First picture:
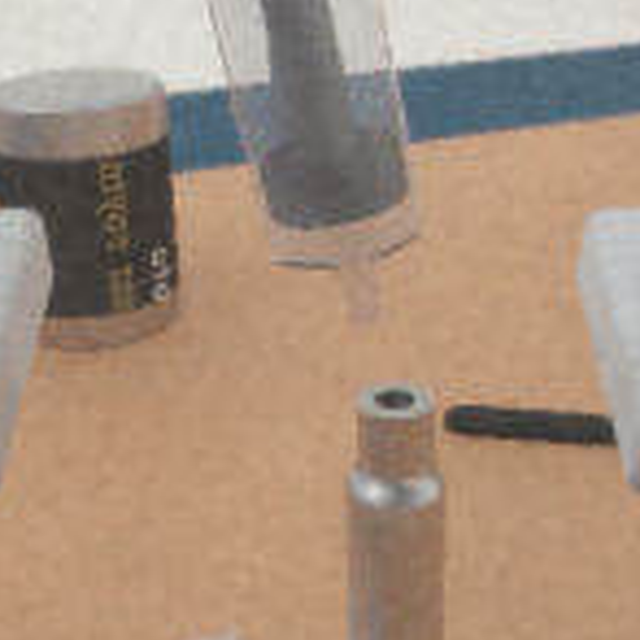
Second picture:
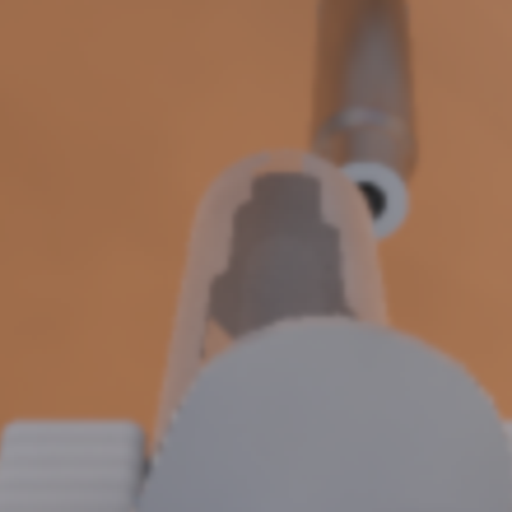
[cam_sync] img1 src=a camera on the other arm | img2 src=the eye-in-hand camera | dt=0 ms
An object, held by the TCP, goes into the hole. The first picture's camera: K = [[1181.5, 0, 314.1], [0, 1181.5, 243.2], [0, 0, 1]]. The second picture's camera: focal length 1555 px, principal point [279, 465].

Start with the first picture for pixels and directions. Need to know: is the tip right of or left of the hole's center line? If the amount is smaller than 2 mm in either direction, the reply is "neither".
left
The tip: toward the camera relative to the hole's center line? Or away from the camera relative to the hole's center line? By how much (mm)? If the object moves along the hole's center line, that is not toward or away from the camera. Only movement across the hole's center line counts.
toward, 12 mm
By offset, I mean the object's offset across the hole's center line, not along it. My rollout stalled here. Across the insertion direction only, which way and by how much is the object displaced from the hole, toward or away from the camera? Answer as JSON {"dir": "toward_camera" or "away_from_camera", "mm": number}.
{"dir": "toward_camera", "mm": 12}
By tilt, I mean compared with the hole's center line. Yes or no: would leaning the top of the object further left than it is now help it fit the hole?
no
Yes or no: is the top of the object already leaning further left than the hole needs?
yes
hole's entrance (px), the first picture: [395, 399]
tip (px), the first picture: [366, 319]
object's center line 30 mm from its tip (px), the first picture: [313, 84]
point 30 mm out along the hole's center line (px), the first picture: [394, 189]
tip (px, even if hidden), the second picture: [283, 207]
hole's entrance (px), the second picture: [363, 202]
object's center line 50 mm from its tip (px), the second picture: [281, 387]
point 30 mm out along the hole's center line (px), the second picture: [364, 334]
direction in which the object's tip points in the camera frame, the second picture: [0.01, -0.44, 0.90]
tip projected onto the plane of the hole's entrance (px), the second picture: [289, 139]
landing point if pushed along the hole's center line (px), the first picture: [367, 442]
